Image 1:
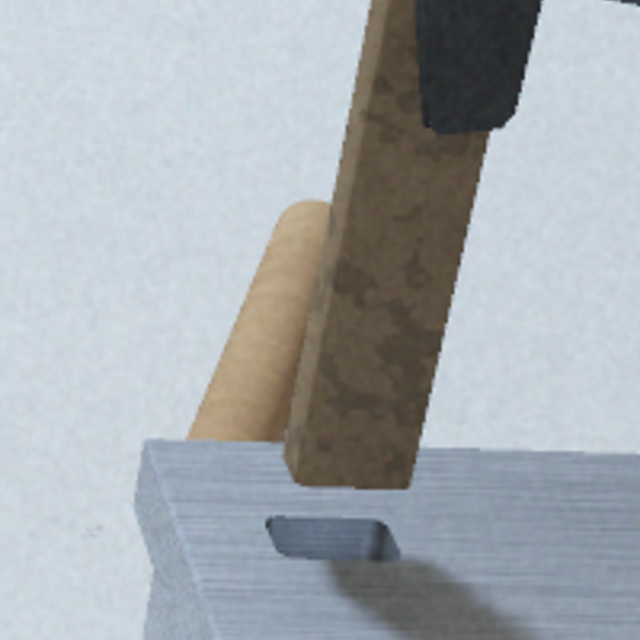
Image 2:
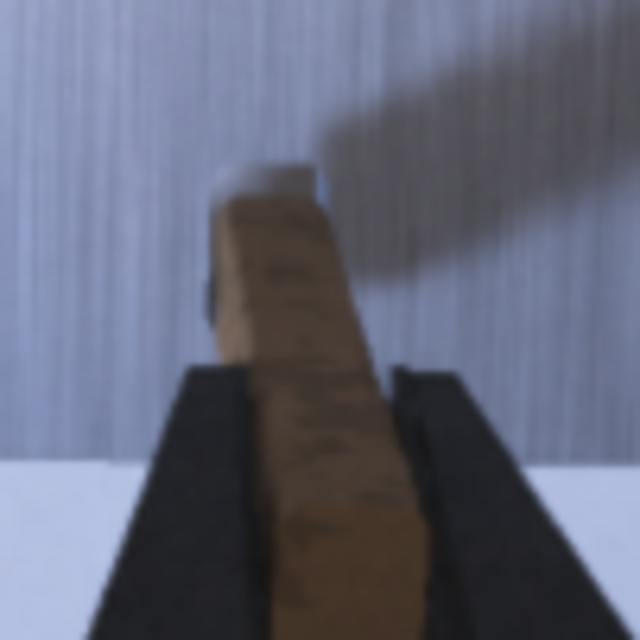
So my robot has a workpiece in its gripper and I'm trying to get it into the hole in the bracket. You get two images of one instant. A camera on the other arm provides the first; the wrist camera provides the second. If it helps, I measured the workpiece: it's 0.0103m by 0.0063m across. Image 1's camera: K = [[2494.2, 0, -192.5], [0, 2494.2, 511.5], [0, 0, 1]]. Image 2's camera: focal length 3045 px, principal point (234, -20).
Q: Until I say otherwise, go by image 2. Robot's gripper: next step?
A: It's lined up and straight, so slide it straight in.
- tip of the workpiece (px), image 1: (345, 470)
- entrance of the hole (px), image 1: (332, 538)
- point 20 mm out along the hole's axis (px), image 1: (374, 334)
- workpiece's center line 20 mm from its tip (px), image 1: (390, 259)
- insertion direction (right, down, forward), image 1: [-0.07, 0.86, 0.51]
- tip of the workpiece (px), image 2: (271, 280)
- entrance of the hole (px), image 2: (266, 251)
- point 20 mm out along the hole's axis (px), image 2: (286, 342)
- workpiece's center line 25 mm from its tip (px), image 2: (299, 405)
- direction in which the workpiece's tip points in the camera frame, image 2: [-0.05, -0.16, 0.99]
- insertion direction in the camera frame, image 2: [-0.05, -0.16, 0.99]
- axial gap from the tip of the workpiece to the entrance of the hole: 6.8 mm
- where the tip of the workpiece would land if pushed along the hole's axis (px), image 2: (264, 252)
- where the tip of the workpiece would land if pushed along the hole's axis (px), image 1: (331, 537)
